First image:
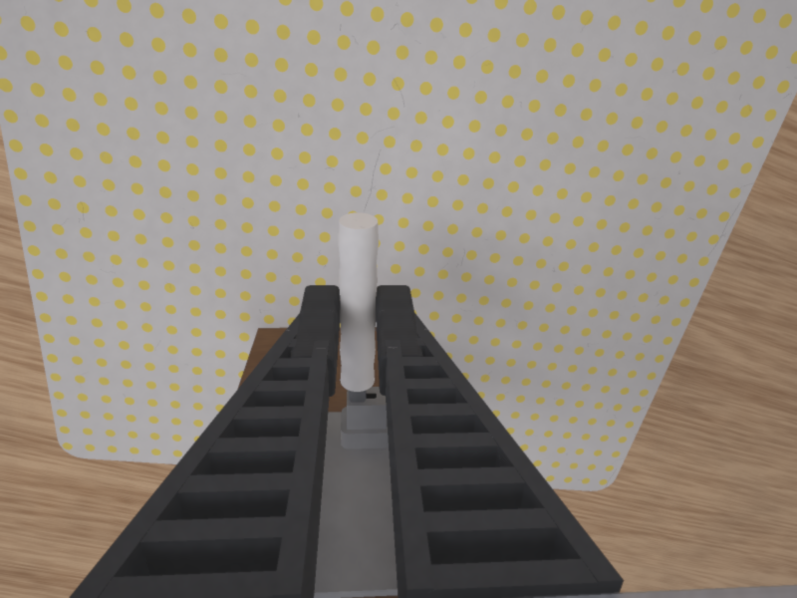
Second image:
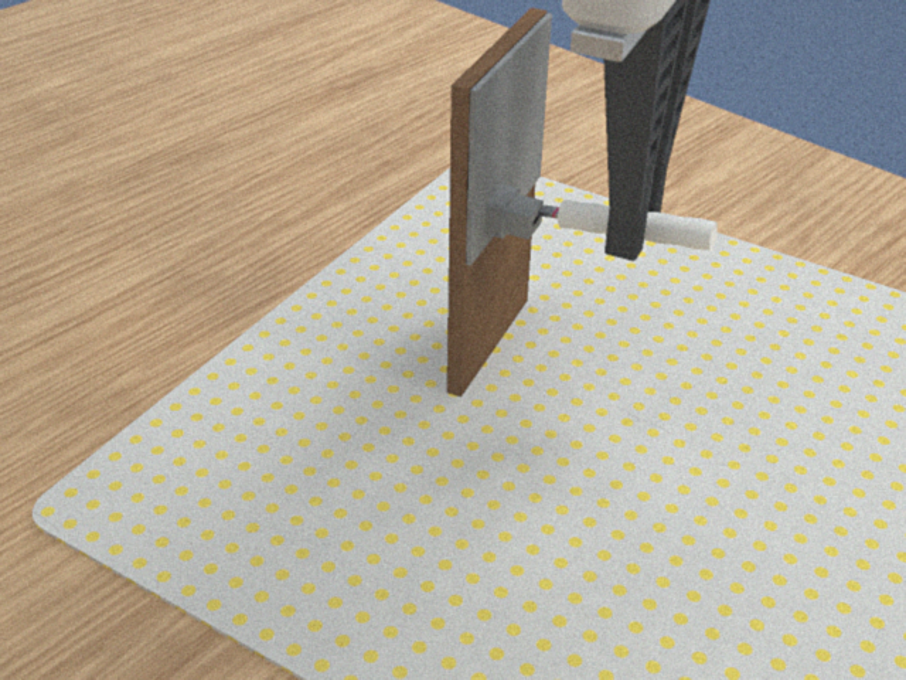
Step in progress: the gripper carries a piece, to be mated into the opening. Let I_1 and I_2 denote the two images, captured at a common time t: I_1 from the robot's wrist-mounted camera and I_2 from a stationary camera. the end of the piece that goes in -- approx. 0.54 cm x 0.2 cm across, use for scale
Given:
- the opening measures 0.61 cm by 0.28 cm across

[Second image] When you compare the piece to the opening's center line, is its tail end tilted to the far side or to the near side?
Near side

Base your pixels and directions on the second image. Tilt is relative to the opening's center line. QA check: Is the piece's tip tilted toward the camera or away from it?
The tip is tilted 4° away from the camera.

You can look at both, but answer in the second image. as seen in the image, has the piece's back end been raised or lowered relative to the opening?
it's been raised.

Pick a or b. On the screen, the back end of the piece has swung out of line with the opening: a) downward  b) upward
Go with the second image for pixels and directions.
b

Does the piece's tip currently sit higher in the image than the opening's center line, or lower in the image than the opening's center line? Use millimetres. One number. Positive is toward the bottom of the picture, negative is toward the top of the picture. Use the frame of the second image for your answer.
-4

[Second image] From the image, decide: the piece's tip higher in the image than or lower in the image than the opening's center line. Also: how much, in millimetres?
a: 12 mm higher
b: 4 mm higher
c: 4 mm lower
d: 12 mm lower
b

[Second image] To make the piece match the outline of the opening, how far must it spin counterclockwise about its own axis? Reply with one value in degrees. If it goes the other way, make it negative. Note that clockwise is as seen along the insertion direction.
0

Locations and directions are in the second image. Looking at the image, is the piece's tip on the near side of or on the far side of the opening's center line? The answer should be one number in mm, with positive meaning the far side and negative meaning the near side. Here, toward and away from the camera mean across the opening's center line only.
1

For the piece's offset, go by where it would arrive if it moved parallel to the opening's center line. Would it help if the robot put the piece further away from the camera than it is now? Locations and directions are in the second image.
No
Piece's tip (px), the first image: (357, 400)
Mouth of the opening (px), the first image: (367, 395)
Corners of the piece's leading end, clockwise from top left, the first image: (350, 398), (364, 398), (364, 401), (350, 402)
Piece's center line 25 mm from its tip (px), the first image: (357, 337)
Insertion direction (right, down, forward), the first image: [-0.03, 0.89, 0.46]
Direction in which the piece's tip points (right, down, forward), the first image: [-0.05, 0.83, 0.56]
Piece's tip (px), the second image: (540, 210)
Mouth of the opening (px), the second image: (536, 219)
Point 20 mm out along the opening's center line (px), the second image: (589, 233)
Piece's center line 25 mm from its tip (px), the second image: (607, 220)
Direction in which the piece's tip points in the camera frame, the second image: [-0.90, -0.19, 0.39]
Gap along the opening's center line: 0 mm
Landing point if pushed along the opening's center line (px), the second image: (539, 209)
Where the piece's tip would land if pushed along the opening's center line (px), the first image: (357, 400)
